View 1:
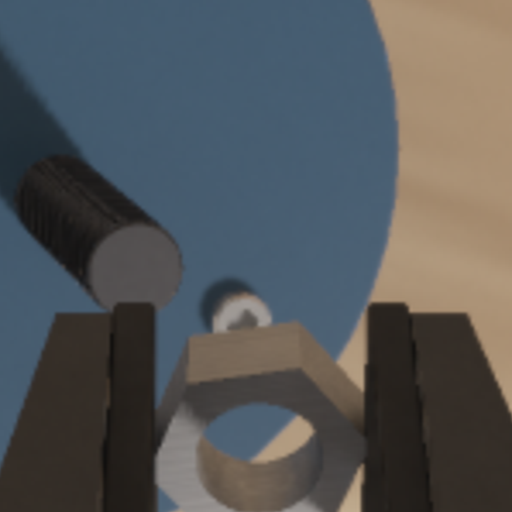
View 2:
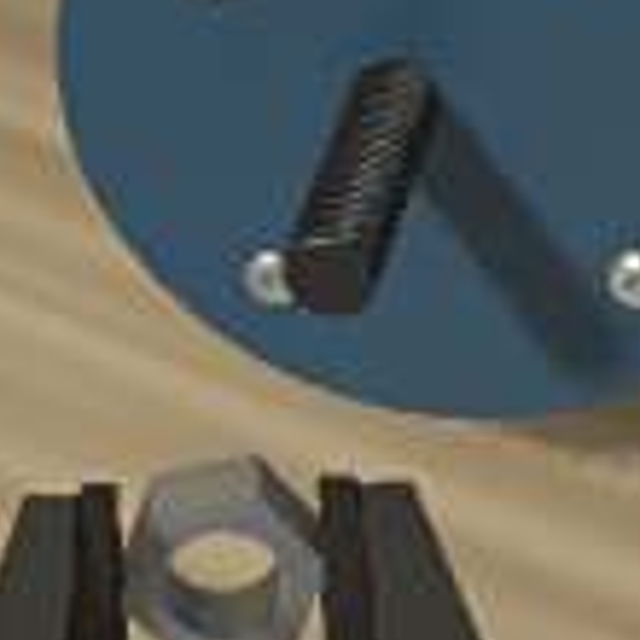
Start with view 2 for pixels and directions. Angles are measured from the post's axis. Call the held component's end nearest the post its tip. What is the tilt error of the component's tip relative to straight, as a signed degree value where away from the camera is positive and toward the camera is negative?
+18°
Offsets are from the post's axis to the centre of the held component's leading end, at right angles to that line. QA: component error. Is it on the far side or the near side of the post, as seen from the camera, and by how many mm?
Near side, 1.1 mm
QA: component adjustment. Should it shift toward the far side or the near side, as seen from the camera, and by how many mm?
Far side, 1.1 mm
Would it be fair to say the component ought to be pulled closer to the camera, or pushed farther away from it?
pushed
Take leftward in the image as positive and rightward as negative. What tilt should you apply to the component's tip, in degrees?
-11°
